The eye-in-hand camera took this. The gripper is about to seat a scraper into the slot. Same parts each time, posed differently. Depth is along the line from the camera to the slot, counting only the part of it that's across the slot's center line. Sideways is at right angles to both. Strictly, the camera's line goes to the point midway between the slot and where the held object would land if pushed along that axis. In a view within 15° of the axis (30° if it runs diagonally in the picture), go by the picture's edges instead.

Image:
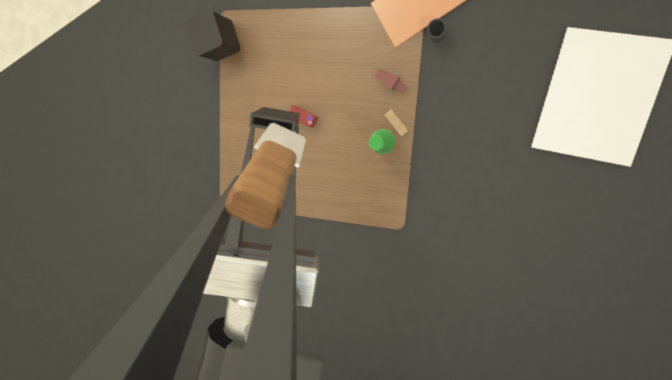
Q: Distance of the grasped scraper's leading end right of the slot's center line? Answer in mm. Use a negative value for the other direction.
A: 14.6
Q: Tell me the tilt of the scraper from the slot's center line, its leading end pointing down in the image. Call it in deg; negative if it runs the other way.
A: -5
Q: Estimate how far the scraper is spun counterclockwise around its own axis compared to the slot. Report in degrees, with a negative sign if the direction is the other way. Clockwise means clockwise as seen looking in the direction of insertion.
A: -16
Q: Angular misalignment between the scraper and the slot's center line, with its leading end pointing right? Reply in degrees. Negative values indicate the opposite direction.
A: 2
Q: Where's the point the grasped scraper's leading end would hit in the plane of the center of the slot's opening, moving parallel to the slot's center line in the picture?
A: [291, 125]
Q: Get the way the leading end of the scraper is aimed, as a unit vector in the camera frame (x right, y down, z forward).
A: [-0.01, -0.37, 0.93]
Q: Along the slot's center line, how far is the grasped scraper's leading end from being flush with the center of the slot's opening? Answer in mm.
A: Unclear from nearly end-on: roughly 3 to 34 mm. A side view would settle it.

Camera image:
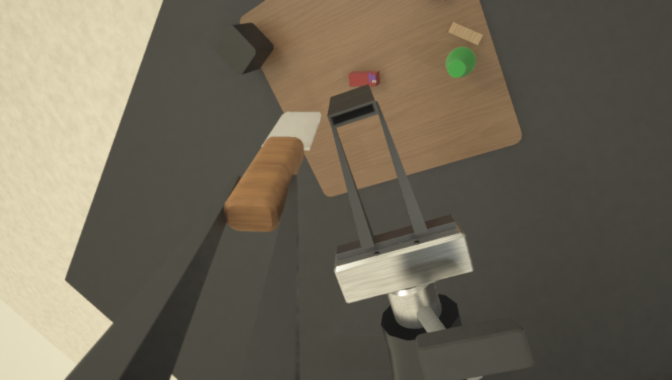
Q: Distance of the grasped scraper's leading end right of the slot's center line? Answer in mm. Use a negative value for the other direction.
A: -34.0
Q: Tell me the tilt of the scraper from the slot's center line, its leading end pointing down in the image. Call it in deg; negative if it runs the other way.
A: -5
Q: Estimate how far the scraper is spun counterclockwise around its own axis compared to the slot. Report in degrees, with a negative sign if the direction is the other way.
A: -18
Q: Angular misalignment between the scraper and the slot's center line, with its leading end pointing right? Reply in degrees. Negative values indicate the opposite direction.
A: 4
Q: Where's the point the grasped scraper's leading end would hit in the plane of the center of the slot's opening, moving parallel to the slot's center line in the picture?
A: [303, 111]
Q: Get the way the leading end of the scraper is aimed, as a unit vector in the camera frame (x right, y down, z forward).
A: [0.08, -0.48, 0.87]
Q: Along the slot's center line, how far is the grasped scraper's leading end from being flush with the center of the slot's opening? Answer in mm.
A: Unclear from nearly end-on: roughly 0 to 8 mm. A side view would settle it.

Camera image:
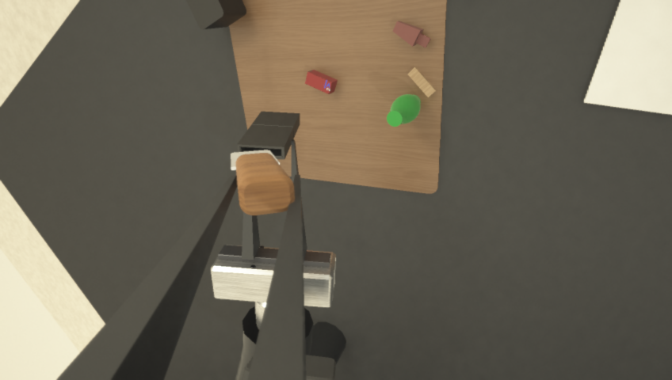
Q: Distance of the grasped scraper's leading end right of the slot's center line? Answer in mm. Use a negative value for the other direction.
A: -6.6
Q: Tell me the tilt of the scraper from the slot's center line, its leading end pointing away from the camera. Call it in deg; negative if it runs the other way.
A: 26
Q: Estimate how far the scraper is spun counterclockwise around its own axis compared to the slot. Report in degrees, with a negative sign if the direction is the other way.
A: 3
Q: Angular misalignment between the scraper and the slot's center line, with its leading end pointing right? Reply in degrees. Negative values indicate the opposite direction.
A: -7
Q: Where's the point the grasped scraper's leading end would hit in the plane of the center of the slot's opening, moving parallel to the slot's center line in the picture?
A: [253, 146]
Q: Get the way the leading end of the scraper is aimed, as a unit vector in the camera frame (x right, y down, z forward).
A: [-0.26, -0.22, 0.94]
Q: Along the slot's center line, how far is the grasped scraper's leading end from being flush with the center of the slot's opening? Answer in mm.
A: 9.1 mm

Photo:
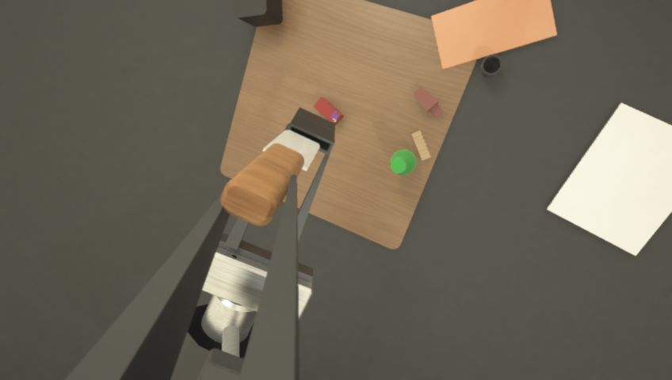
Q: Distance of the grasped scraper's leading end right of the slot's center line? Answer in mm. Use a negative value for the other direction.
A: -3.9
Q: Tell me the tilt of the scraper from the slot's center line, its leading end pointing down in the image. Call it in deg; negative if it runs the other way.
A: 2
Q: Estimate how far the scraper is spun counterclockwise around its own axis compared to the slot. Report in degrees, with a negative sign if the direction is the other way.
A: 0
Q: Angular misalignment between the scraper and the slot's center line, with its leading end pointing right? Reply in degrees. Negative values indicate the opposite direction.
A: 4
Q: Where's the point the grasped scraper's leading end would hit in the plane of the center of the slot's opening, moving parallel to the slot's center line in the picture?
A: [304, 136]
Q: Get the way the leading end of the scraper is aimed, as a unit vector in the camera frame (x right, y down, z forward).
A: [0.08, -0.32, 0.94]
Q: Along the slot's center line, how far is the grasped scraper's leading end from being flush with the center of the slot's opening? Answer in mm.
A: Unclear from nearly end-on: roughly 0 to 9 mm. A side view would settle it.

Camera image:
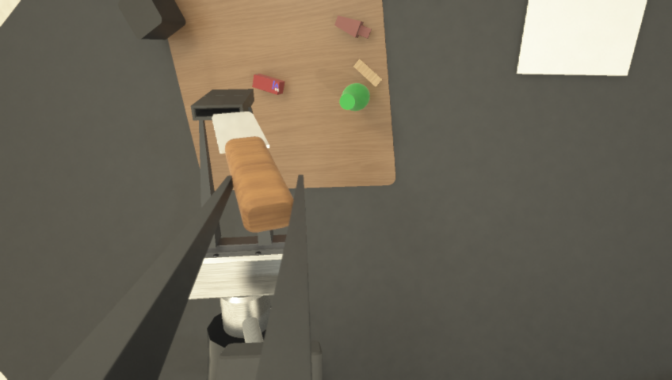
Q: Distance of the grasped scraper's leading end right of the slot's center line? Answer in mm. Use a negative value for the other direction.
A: 10.5
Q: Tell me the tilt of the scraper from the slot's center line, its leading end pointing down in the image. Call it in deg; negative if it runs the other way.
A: -6
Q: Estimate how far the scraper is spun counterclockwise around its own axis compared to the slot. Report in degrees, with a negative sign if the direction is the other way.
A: 0
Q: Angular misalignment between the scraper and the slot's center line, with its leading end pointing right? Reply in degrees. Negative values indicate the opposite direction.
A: -14
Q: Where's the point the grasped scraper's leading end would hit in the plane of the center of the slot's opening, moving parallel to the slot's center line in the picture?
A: [233, 111]
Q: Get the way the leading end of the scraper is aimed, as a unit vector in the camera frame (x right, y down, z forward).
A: [-0.34, -0.47, 0.82]
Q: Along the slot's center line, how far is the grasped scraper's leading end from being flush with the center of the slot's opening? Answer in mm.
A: 6.4 mm

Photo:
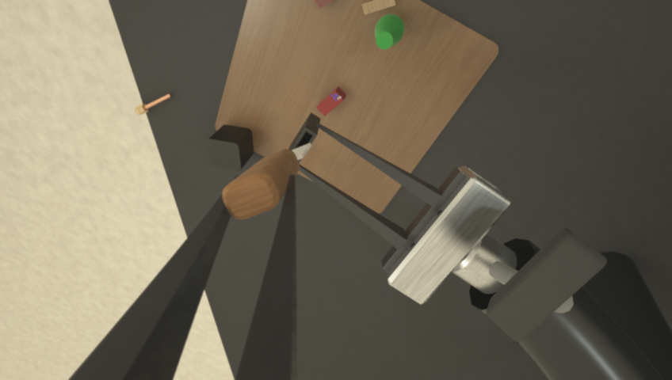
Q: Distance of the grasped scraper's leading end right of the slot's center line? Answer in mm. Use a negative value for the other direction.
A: -2.7
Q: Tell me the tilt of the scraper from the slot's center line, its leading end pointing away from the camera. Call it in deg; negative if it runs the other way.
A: 5
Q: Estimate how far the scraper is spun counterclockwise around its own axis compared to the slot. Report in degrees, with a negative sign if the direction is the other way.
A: -35
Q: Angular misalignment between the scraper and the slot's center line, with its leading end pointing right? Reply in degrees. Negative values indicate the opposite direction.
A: 4
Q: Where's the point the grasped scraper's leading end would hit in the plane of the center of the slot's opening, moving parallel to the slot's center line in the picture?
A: [295, 148]
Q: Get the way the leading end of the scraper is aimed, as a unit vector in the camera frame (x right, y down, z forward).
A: [0.02, -0.24, 0.97]
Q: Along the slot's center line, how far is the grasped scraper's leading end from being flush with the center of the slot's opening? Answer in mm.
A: Unclear at this size: roughly 0 to 7 mm. A closer look would help.

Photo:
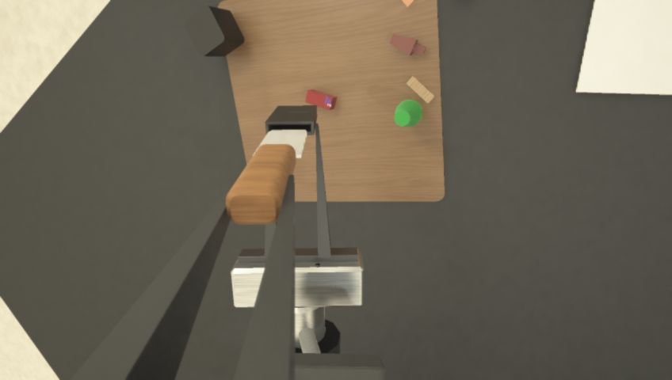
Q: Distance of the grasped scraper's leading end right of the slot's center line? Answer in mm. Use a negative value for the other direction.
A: 0.0
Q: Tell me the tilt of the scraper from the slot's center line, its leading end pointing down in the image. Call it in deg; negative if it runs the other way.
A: 0
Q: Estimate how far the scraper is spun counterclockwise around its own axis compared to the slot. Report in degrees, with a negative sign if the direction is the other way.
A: 0
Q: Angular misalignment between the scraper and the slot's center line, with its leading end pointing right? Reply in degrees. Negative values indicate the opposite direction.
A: 0
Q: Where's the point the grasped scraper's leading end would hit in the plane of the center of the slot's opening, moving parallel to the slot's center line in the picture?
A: [289, 128]
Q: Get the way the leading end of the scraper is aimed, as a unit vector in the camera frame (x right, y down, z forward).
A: [-0.01, -0.37, 0.93]
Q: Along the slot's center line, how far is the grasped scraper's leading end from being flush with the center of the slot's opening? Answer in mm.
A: Unclear from nearly end-on: roughly 0 to 12 mm. A side view would settle it.

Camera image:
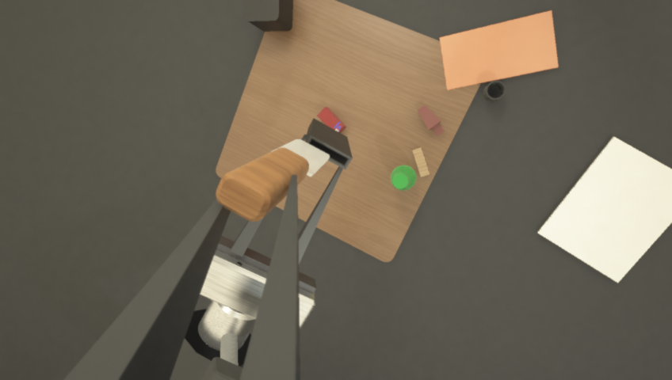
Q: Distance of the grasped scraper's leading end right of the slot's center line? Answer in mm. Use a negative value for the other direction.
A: -9.7
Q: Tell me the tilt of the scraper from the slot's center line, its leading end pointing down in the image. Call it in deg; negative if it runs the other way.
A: 6
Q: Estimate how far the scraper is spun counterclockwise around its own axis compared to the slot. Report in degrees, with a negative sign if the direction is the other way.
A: 3
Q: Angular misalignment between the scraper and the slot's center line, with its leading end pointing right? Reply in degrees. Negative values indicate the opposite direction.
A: 10
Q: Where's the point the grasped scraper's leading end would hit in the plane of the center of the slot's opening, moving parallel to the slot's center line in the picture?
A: [314, 146]
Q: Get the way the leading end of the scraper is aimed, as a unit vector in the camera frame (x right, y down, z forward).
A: [0.15, -0.25, 0.96]
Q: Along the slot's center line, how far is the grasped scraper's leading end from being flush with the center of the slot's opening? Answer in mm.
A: Unclear from nearly end-on: roughly 0 to 8 mm. A side view would settle it.
